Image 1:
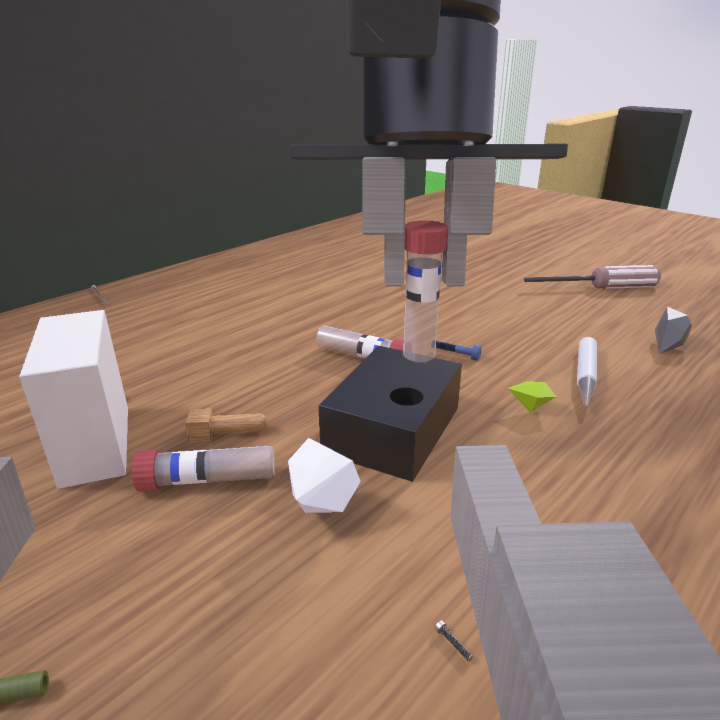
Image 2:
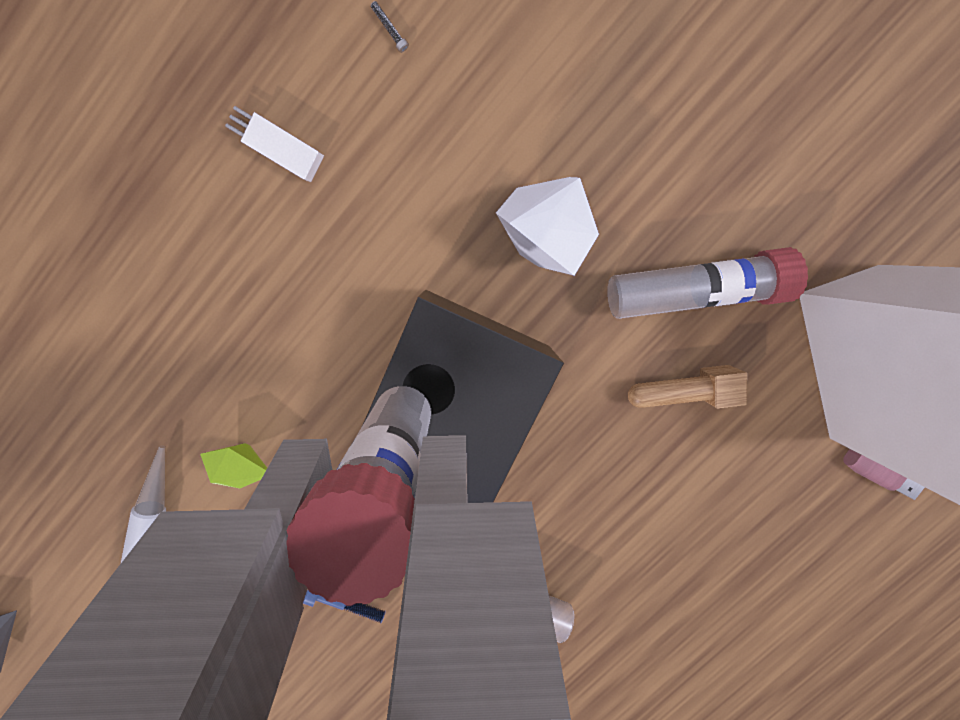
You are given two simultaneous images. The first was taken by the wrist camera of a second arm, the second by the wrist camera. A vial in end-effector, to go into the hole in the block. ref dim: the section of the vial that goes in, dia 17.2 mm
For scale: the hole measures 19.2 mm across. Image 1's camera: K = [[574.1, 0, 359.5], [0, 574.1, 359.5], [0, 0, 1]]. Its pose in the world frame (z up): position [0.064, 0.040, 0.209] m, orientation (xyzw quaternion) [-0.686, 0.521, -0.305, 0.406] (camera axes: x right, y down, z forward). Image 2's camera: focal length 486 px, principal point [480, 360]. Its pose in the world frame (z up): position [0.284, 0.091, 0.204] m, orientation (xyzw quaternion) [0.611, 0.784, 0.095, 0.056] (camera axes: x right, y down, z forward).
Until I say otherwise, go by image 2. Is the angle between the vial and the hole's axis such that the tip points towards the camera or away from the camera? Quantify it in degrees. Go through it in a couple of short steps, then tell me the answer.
Tip at [403, 412]
50 mm back along its center line: [373, 489]
If it were straight, that would be at [373, 489]
The difference has a component of 0.0 px towards the camera
At about 4.37 px/mm, that's 0.0 / 4.37 = 0.0 mm
Its tail end leans asin(0.0 / 50) = 0° that way
Answer: 0°
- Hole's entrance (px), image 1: [406, 396]
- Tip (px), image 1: [419, 355]
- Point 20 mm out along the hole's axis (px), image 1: [407, 365]
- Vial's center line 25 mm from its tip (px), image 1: [421, 313]
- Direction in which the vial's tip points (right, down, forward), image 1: [0.00, 0.87, 0.48]
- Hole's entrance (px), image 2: [428, 389]
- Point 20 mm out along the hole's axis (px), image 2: [424, 406]
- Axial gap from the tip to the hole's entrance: 26.5 mm
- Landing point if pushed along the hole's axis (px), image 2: [412, 388]
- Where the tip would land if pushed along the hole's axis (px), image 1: [417, 396]
